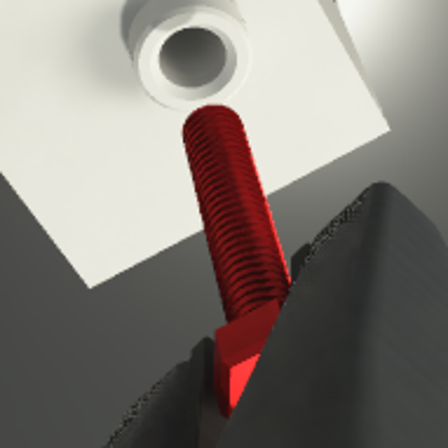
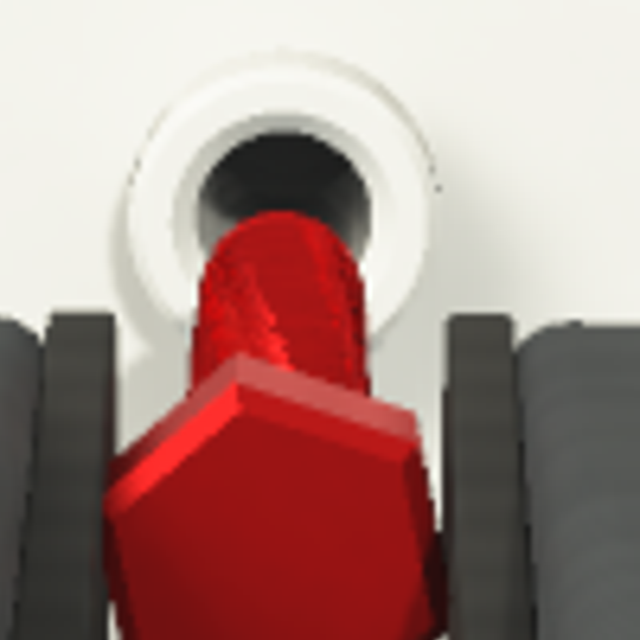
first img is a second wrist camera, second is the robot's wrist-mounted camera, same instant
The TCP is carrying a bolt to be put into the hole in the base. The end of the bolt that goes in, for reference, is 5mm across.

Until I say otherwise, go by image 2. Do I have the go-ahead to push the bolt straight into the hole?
Yes. It's lined up and straight, so guide it straight in.
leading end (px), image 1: (212, 129)
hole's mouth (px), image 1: (193, 62)
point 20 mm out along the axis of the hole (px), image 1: (229, 193)
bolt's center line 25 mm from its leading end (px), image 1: (264, 321)
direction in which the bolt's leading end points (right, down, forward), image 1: [-0.19, -0.59, 0.78]
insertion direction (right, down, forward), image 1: [-0.19, -0.59, 0.78]
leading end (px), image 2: (281, 291)
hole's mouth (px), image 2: (283, 223)
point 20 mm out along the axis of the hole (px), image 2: (280, 358)
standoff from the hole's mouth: 0.011 m
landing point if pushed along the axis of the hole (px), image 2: (283, 223)
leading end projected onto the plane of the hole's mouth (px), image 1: (193, 62)
